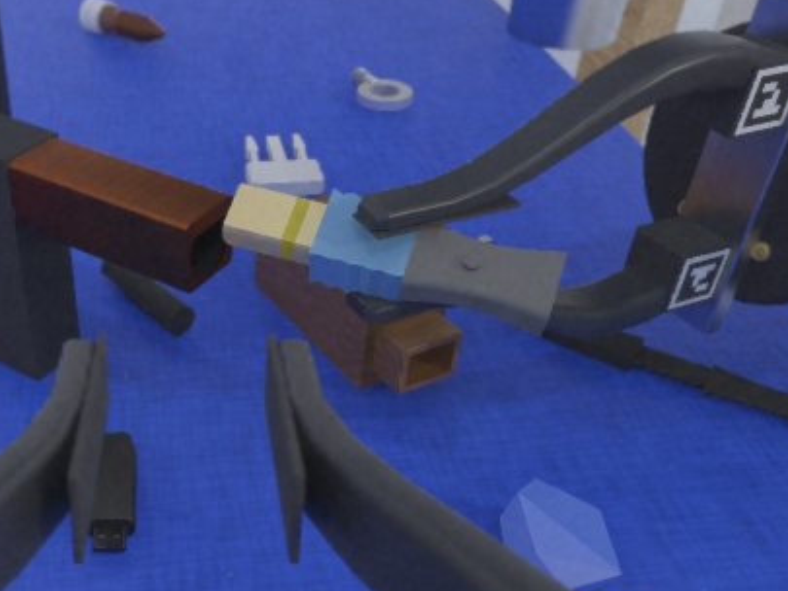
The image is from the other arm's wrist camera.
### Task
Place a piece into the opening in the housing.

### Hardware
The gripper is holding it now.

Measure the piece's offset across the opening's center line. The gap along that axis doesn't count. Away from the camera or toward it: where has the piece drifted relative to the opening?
Toward it

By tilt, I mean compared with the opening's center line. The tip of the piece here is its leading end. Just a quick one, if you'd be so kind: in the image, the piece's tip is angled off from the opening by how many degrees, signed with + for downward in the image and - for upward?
+4.6°

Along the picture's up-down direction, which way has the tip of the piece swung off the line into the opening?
Downward

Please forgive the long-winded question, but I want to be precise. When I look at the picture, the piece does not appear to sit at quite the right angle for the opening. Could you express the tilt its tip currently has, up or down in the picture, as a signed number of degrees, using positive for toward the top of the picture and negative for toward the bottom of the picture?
-4.6°

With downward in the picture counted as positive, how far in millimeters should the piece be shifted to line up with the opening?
+9 mm

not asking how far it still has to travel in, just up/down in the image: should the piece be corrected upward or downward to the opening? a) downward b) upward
a

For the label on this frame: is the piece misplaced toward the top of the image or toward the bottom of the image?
Top

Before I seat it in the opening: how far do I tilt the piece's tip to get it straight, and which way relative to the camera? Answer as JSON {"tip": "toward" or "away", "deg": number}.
{"tip": "away", "deg": 14.1}

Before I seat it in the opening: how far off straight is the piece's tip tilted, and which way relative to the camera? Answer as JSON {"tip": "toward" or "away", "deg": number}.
{"tip": "toward", "deg": 14.1}
